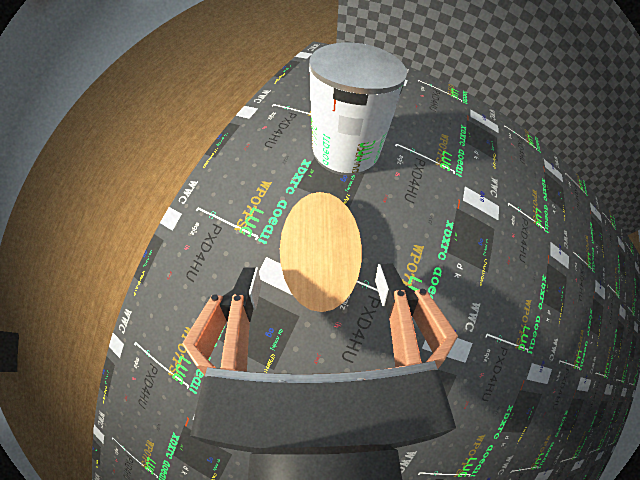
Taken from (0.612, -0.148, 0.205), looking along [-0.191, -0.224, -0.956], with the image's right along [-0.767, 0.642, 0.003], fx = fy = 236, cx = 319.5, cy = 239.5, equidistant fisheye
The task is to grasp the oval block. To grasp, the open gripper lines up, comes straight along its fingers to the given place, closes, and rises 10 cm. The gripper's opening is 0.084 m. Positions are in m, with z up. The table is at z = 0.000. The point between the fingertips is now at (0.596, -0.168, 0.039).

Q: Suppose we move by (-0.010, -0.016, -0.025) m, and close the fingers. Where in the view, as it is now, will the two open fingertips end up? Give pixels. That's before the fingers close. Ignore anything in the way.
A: (265, 258) and (365, 256)

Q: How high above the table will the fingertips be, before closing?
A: 0.014 m

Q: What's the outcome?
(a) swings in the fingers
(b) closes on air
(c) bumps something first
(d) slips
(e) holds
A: e

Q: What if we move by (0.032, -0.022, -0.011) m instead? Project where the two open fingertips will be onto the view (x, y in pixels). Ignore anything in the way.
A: (217, 280) and (322, 280)

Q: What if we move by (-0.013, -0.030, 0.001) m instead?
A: (251, 234) and (362, 231)

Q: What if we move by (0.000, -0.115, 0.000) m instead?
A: (193, 176) and (280, 168)

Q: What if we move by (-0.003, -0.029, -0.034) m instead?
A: (253, 254) and (347, 252)

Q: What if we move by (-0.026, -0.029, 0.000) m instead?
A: (264, 225) and (374, 222)

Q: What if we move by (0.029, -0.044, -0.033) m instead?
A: (217, 262) and (308, 261)

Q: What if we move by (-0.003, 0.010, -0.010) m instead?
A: (274, 285) and (384, 282)

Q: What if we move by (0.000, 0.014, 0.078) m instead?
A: (233, 274) and (441, 267)
